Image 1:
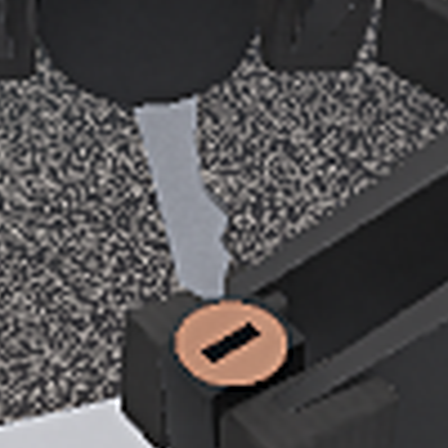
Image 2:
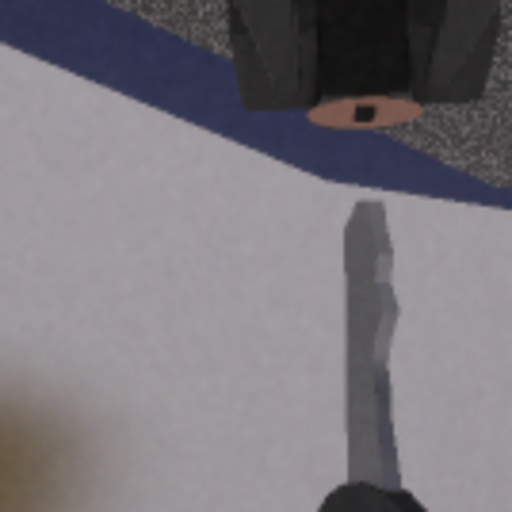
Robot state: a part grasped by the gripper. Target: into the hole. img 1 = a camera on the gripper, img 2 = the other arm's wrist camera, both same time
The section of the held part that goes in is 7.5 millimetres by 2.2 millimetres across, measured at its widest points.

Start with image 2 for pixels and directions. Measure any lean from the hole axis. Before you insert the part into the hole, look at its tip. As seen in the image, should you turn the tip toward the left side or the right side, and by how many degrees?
The left side, 3 degrees
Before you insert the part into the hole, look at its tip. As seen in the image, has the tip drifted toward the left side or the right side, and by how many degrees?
The right side, 3 degrees
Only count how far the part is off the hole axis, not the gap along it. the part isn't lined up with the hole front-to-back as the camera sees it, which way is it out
back, away from the camera
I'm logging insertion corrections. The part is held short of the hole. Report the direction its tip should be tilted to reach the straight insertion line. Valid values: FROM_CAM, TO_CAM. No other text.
FROM_CAM
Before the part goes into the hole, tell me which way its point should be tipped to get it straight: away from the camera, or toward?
Away
